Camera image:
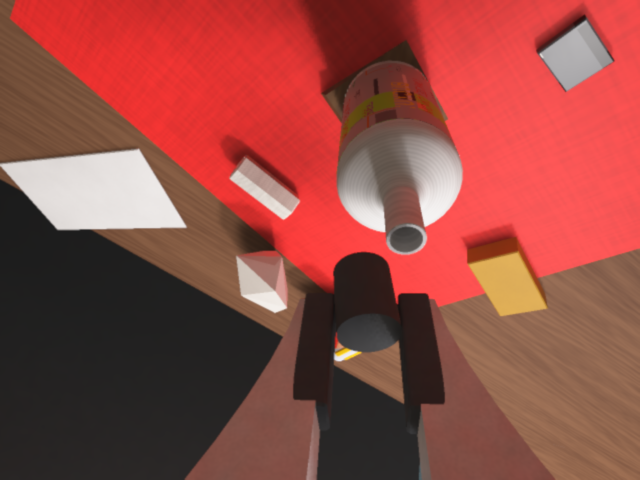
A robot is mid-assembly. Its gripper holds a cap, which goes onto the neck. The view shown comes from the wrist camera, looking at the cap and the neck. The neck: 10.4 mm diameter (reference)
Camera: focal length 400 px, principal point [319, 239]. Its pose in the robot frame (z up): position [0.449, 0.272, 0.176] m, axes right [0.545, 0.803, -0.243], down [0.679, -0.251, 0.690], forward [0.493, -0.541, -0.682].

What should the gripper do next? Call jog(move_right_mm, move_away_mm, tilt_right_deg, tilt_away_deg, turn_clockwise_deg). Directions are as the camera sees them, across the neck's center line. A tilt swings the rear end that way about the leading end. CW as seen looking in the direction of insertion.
jog(12.2, -6.1, -5, -4, 0)
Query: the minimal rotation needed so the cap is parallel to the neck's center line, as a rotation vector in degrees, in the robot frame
[3, -6, 1]
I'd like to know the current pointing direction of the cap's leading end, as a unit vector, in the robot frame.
[-0.09, -0.25, -0.96]
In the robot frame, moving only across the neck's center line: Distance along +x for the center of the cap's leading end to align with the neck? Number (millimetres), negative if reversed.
-0.4
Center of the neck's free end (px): [406, 239]
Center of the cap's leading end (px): [361, 271]
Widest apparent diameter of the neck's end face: 41 px
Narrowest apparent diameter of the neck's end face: 31 px
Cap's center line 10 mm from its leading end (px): [364, 300]
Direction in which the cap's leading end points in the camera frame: [-0.01, -0.66, 0.75]
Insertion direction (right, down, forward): [0.08, -0.62, 0.78]
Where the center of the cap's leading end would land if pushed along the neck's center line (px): [361, 260]
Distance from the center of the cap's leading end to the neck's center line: 13.6 mm
